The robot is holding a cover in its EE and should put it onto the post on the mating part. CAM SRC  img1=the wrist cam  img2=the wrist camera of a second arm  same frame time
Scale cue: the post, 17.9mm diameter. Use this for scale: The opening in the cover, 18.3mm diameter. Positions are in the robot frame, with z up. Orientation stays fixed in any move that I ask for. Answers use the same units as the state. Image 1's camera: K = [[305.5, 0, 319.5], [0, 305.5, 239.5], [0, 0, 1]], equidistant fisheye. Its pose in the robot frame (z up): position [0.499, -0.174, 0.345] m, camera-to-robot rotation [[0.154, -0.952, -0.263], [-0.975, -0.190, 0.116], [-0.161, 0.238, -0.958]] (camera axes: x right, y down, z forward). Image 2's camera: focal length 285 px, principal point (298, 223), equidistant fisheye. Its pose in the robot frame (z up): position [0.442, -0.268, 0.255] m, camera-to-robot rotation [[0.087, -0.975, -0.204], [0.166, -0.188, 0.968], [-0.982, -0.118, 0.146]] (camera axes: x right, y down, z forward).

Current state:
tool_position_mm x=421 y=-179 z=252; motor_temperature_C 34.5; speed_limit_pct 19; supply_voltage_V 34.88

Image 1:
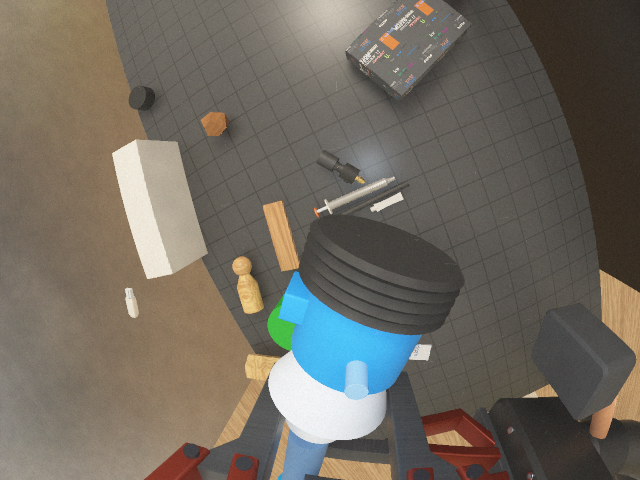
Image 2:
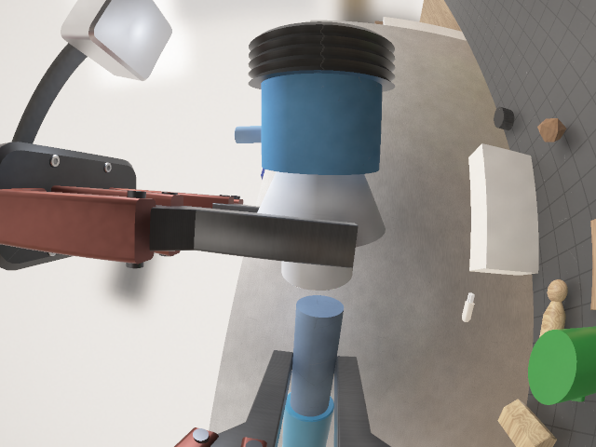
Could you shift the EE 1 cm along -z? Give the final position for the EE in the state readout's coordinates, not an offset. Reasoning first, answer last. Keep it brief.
Now at x=421 y=-179 z=252
Move by x=0 y=0 z=-10
x: 421 + 0 = 421
y: -179 + 0 = -179
z: 252 - 10 = 242
Answer: x=421 y=-179 z=242
